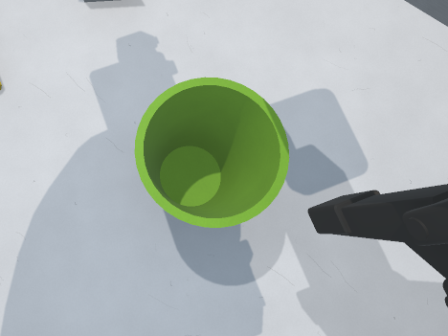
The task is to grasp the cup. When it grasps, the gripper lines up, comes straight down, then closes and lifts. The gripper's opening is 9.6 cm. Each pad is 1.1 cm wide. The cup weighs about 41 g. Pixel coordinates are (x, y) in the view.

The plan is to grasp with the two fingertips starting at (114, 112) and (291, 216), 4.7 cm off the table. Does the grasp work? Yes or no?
Yes
